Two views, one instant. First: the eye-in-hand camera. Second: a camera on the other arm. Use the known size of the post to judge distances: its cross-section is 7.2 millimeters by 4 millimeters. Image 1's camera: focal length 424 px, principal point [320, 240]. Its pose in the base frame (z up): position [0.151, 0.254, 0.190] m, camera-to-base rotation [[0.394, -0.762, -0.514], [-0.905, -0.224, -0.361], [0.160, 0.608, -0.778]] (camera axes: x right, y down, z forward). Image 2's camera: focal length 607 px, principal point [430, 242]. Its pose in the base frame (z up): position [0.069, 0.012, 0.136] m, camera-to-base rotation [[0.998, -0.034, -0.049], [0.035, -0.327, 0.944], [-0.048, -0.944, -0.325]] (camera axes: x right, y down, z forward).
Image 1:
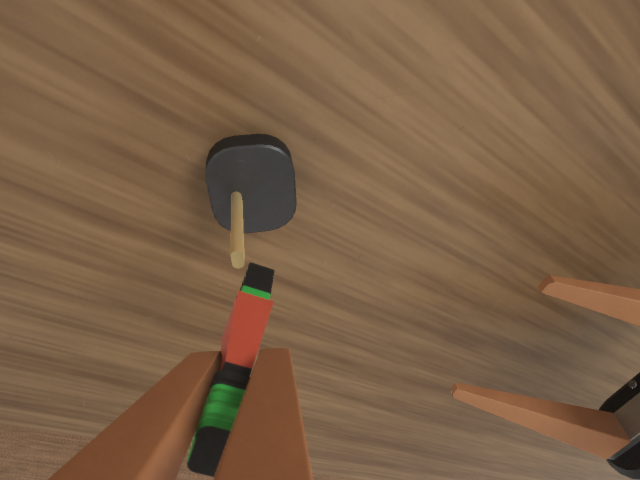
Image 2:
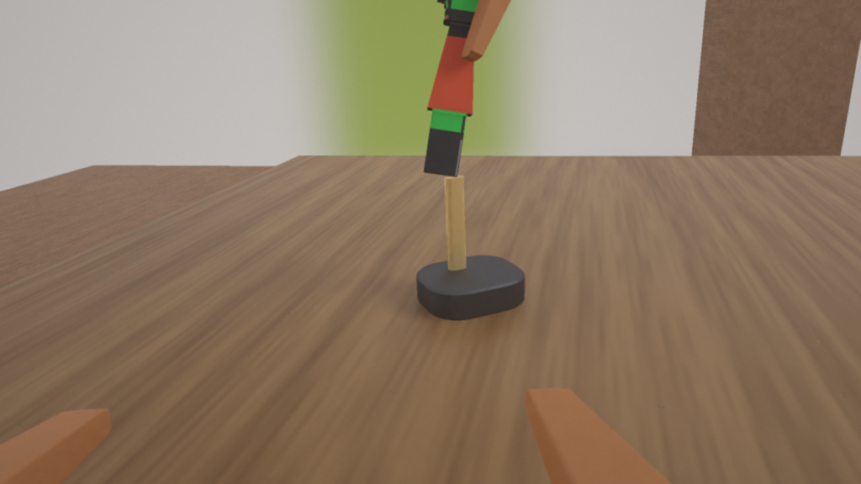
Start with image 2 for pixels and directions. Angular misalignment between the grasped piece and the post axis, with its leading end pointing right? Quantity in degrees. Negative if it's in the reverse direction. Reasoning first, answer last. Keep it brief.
Leading end at [440, 174]
50 mm back along its center line: [461, 28]
If it were straight, that would be at [433, 22]
The difference has a component of 28.5 px right
At about 3.03 px/mm, that's 28.5 / 3.03 = 9.4 mm
Its tail end leans asin(9.4 / 50) = 11° that way, so its leading end points left
Final answer: -11

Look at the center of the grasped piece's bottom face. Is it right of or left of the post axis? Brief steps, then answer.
Leading end at [440, 174], post at [453, 177]
Gap along the axis ≈ 2.7 mm
Pushed straight on, it lands at [440, 182]
Its miss has a component of 13.6 px left
Scale that way ≈ 2.81 px/mm
Offset = 13.6 / 2.81 = 4.8 mm
Final answer: Left

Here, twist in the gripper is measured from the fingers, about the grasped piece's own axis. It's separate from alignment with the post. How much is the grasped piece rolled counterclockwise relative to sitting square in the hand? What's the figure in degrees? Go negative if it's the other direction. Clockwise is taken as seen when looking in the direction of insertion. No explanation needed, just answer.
-23

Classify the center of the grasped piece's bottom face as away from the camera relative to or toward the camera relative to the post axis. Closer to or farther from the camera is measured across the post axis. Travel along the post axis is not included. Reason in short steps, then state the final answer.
Image 2: leading end at [440, 174], post at [453, 177]
Image 1: leading end at [256, 281], post at [237, 259]
Let g be the gap along the axis, d the offset away from image 2's camera, and s the offset to the right in image 2
s ≈ -4.8 mm
In image 2 it looks 0.9 mm out along the axis: 0.97 g + 0.22 d = 0.9
In image 1 it looks 6.0 mm across the axis (right is positive): -0.96 d + 0.28 s = 6.0
Solving: g = 2.7 mm, d = -7.6 mm
Final answer: Toward

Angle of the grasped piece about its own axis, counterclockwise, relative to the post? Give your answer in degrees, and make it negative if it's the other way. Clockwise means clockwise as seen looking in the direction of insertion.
-23

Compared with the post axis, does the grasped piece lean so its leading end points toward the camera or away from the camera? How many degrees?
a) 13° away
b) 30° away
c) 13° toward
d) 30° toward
c

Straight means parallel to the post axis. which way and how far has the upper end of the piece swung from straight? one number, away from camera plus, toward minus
+13°

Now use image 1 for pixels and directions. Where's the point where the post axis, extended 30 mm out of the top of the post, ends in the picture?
[238, 334]

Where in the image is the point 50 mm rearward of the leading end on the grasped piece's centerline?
[229, 393]

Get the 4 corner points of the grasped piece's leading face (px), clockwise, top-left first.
[249, 261], [275, 269], [264, 299], [238, 292]

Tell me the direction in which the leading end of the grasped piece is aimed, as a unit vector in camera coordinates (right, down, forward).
[-0.02, -0.39, 0.92]

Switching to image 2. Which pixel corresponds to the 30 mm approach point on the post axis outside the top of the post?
[450, 92]

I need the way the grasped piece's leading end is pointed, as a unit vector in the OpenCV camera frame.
[-0.15, 0.98, 0.11]

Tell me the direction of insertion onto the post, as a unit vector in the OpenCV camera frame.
[0.05, 0.94, 0.33]

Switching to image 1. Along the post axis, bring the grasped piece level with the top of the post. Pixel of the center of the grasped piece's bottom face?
[256, 275]
